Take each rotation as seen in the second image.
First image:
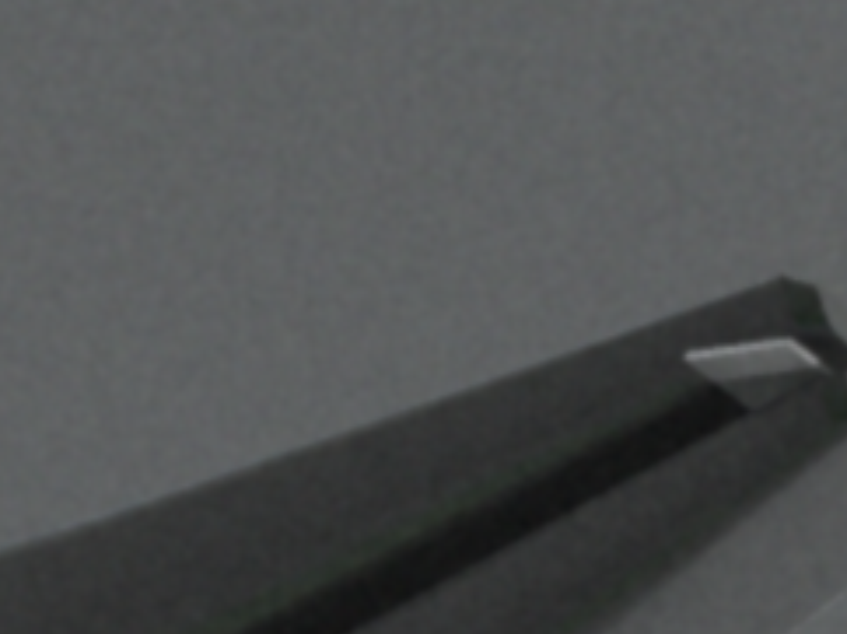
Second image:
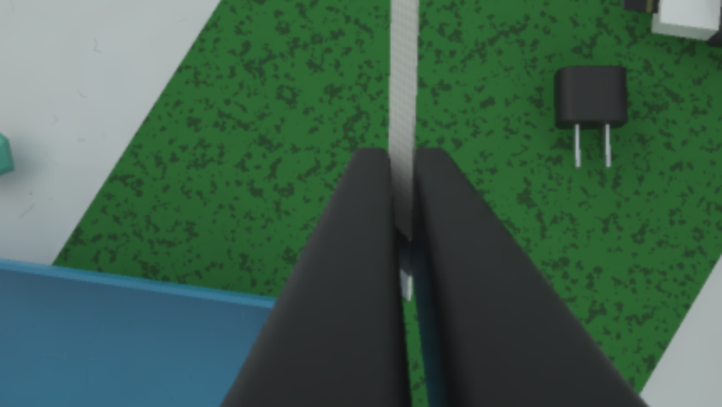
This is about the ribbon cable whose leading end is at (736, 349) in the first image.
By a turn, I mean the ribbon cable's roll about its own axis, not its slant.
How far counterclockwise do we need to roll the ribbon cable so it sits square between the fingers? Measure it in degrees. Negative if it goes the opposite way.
-22

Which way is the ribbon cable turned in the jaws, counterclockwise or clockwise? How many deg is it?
22° counterclockwise
